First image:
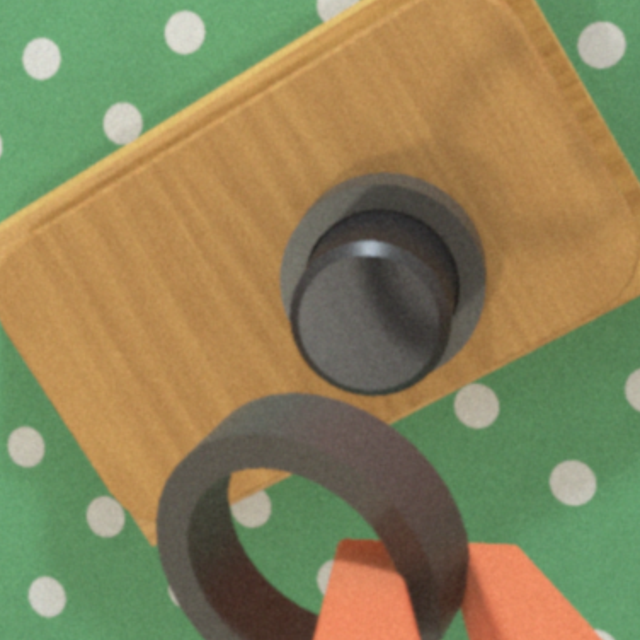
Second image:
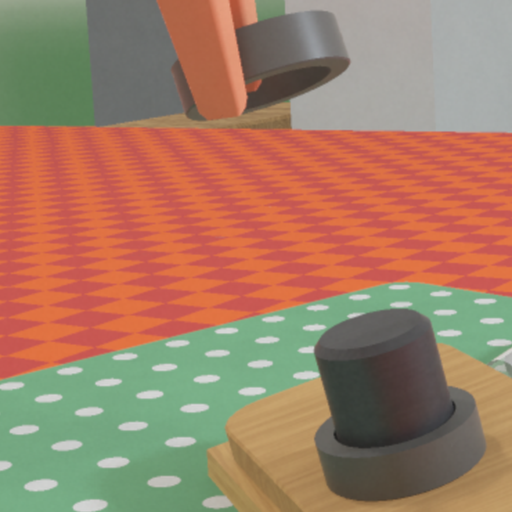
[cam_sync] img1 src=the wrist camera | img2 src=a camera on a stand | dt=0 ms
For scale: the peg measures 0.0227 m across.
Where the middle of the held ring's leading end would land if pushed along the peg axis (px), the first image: (374, 368)
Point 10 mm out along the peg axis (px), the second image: (356, 278)
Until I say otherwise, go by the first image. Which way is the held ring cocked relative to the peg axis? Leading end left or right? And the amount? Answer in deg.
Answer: Right, 14°
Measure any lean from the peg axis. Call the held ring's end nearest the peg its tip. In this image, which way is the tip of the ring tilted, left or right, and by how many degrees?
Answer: Right, 14 degrees
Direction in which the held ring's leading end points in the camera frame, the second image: [0.31, 0.94, -0.13]
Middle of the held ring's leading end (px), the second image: (268, 90)
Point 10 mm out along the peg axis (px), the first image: (360, 347)
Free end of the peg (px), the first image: (368, 323)
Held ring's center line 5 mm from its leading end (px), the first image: (307, 553)
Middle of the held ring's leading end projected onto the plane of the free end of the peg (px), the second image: (335, 335)
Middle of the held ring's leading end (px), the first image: (328, 526)
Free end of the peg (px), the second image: (369, 328)
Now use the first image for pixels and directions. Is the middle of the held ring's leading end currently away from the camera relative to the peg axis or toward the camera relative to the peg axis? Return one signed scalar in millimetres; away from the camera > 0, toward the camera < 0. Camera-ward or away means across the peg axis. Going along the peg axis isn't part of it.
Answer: 6.0
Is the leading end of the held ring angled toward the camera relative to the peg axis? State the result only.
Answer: Yes
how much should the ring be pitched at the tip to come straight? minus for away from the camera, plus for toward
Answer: -13°
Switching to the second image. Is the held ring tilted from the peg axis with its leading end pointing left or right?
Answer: Right
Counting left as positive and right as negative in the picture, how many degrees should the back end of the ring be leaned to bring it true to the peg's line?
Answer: -3°
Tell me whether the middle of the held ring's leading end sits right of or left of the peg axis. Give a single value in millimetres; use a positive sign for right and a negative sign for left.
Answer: -6.5
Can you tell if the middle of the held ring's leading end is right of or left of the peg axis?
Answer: Left
